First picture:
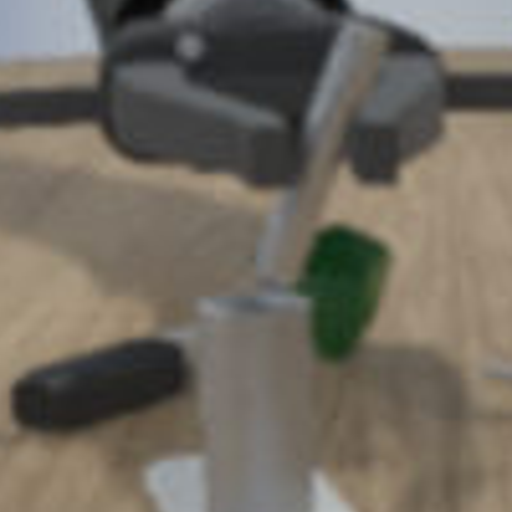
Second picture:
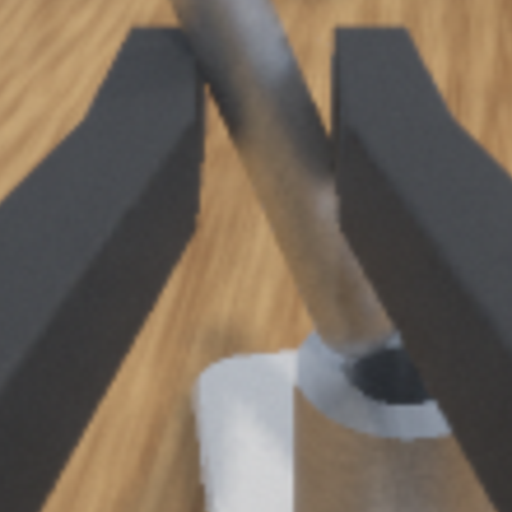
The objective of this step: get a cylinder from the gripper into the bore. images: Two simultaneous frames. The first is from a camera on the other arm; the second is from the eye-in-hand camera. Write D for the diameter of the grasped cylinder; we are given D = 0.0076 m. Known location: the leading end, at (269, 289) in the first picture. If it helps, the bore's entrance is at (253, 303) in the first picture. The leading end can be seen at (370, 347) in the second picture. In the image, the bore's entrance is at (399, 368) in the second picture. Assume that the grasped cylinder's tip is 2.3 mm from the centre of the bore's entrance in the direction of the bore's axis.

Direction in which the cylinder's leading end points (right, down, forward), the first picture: [-0.34, 0.88, 0.33]
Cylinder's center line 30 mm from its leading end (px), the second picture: (242, 50)
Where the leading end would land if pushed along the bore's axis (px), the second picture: (369, 369)
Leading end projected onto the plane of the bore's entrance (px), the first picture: (269, 303)
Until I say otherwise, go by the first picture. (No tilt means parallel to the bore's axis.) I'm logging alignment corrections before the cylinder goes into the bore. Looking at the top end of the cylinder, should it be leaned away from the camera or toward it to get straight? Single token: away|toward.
away
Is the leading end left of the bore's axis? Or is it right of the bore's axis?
Right
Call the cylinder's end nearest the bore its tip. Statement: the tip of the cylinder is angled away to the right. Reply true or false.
false
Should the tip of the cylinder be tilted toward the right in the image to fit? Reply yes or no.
yes
